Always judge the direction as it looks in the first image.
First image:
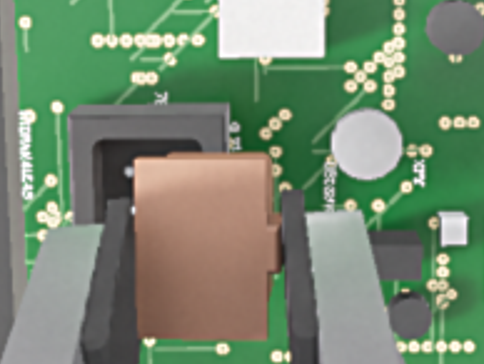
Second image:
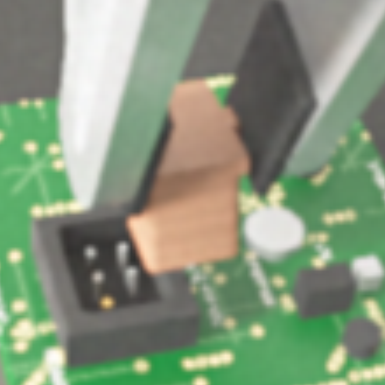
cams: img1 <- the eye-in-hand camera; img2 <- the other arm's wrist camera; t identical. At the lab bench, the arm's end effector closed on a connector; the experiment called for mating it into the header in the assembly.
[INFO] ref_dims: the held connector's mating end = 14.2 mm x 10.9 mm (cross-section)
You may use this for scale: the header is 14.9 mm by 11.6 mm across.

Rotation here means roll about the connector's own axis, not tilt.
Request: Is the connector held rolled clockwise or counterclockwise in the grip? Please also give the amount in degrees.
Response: clockwise, 3°
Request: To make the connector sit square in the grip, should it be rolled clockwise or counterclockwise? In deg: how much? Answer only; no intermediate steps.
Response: counterclockwise, 3°
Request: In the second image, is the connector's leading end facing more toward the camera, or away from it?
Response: away
